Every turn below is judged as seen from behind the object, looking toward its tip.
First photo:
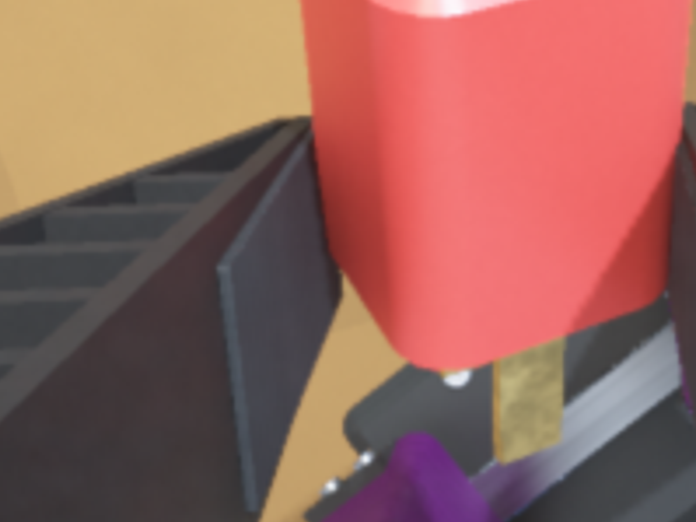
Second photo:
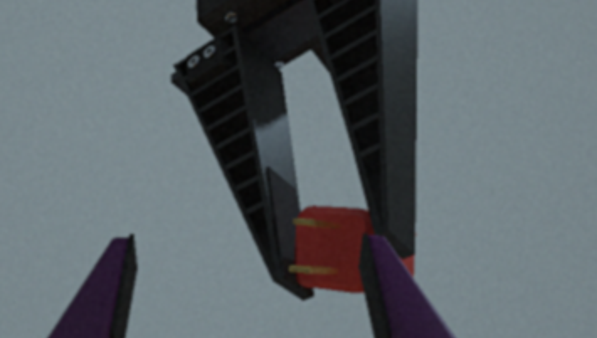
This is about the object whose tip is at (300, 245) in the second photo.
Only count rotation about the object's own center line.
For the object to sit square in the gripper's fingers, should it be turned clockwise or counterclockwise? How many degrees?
27° clockwise

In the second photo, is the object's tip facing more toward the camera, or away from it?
Toward

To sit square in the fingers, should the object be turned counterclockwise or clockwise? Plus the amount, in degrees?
27° clockwise
